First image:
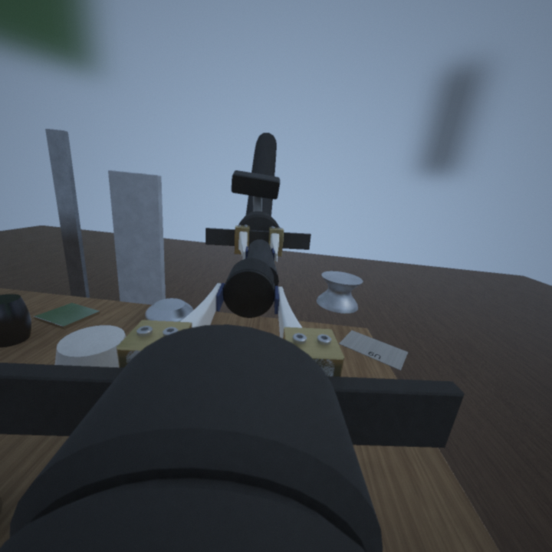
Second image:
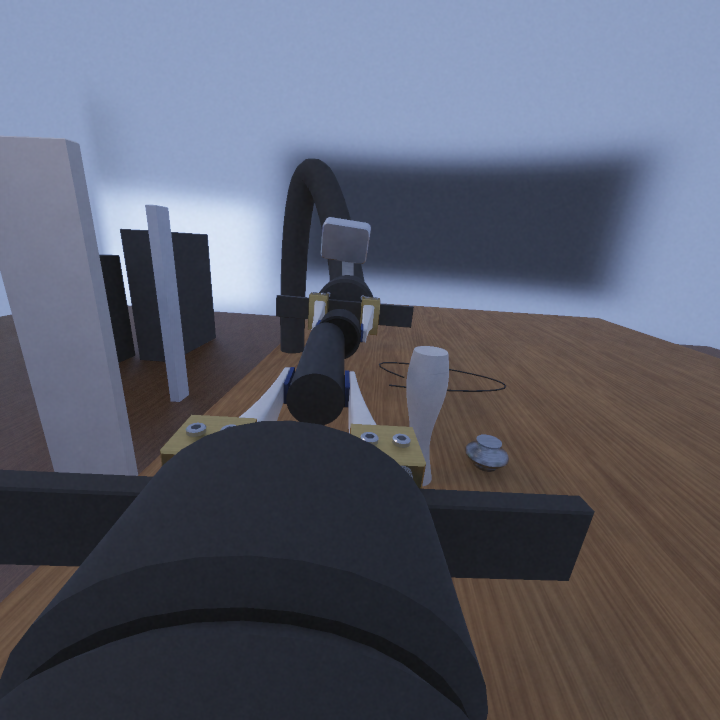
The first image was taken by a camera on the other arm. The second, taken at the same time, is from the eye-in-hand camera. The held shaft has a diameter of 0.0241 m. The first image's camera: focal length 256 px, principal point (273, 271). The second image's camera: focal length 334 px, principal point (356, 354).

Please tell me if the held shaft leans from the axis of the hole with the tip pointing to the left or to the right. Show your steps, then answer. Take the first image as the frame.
Tip at (261, 281)
50 mm back along its center line: (260, 261)
If it were straight, that would be at (263, 262)
The difference has a component of 2.6 px to the left
At about 1.12 px/mm, that's 2.6 / 1.12 = 2.3 mm
Its back end leans asin(2.3 / 50) = 3° that way, so its tip points to the right
Answer: Right

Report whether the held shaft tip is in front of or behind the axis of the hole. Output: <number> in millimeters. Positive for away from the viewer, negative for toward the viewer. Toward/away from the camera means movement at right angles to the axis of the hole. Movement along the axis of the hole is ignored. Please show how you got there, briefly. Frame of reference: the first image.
The first image: tip at (261, 281), hole at (251, 279)
The second image: tip at (326, 339), hole at (337, 338)
Let g be the gap along the axis, d the offset away from the first image's camera, and s the offset to the right in the first image
s ≈ 7.3 mm
In the first image it looks 0.2 mm out along the axis: 0.34 g - 0.94 d + 0.06 s = 0.2
In the second image it looks 2.7 mm out along the axis: 0.27 g + 0.94 d + 0.22 s = 2.7
Solving: g = 1.4 mm, d = 0.8 mm
Answer: 0.8

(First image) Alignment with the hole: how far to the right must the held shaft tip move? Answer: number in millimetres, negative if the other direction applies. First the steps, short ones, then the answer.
Tip at (261, 281), hole at (251, 279)
Gap along the axis ≈ 1.3 mm
Pushed straight in, it lands at (261, 281)
Its miss has a component of 10.5 px to the right
Scale that way ≈ 1.43 px/mm
Offset = 10.5 / 1.43 = 7.3 mm
Answer: -7.3
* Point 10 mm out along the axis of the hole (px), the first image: (252, 275)
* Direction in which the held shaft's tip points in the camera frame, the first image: [0.07, 0.31, -0.95]
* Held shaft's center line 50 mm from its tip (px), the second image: (322, 365)
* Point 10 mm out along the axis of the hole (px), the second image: (336, 342)
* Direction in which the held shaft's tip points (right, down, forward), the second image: [-0.03, -0.31, 0.95]
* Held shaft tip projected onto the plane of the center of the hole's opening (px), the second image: (326, 339)
